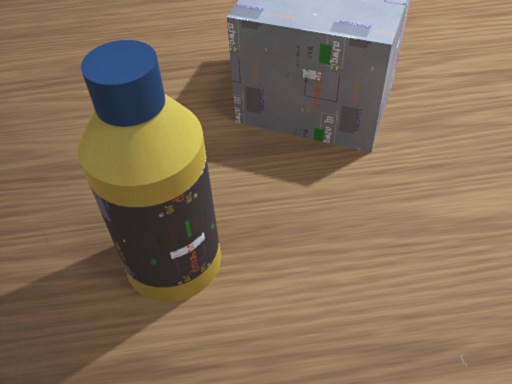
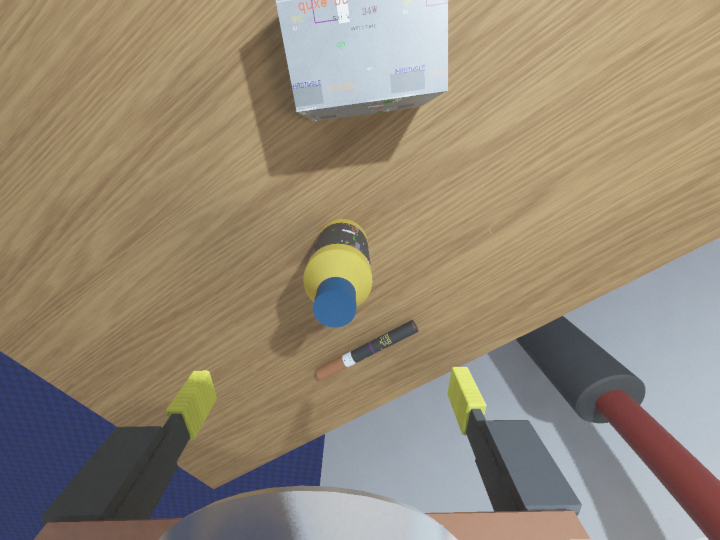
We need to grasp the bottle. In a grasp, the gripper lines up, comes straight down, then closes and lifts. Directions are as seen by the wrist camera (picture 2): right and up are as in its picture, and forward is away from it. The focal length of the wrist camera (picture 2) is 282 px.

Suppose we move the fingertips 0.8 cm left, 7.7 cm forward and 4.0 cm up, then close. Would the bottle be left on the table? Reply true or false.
true

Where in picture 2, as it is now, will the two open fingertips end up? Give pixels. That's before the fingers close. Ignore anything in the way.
[261, 277] and [400, 276]
